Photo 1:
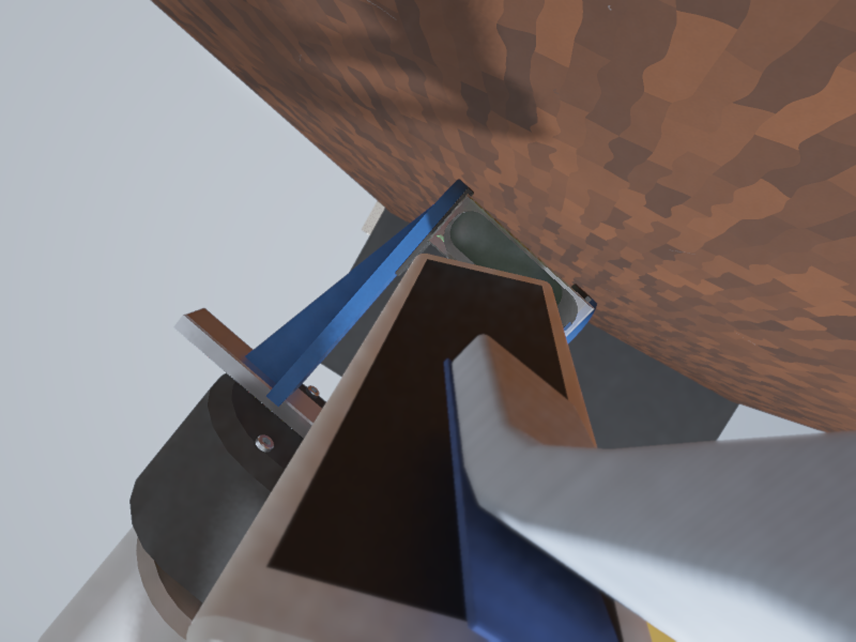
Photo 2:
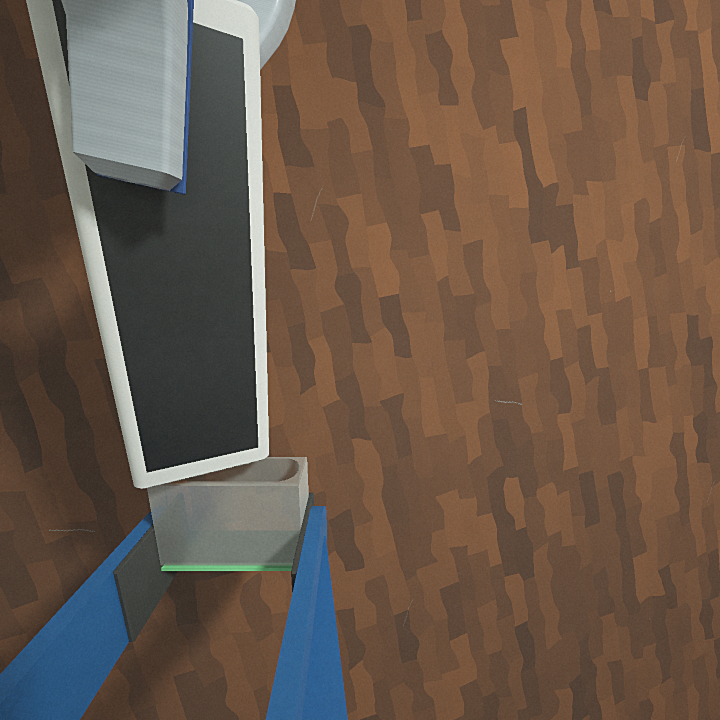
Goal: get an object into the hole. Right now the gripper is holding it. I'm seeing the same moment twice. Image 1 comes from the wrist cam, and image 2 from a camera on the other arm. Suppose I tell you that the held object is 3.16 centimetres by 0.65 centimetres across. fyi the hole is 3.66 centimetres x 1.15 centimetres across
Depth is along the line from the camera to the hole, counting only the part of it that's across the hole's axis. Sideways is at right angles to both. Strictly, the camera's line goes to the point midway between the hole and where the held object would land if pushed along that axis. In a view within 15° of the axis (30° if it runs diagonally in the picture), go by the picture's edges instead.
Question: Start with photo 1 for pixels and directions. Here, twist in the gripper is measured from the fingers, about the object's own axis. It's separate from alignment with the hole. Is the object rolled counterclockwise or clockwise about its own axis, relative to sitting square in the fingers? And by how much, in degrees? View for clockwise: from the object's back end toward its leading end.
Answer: Counterclockwise, 29°
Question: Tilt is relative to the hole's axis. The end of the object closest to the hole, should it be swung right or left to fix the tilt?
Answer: It should be swung left.
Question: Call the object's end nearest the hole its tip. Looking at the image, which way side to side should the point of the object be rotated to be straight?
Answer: Left
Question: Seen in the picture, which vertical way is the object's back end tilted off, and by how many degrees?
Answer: Down, 9°
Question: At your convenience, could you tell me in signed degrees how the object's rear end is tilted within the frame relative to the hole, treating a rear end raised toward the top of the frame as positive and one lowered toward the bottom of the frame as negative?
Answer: -9°
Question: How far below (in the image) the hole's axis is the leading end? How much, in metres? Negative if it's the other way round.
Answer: 0.001
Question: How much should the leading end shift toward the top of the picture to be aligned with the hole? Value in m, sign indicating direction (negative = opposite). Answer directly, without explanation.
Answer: 0.001
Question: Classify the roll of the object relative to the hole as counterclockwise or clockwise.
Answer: Counterclockwise
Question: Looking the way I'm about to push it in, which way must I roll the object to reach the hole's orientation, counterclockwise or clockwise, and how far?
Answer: Clockwise, 29°.
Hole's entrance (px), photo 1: [510, 274]
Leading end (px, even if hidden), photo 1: [481, 279]
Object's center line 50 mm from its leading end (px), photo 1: [467, 385]
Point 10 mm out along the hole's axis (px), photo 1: [512, 280]
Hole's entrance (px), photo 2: [232, 469]
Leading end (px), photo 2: [207, 467]
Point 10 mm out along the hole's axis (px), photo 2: [229, 436]
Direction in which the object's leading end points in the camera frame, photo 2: [-0.08, 0.92, 0.38]
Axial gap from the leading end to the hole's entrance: 0.004 m
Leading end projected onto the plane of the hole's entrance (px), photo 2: [208, 479]
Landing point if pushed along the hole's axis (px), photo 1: [481, 277]
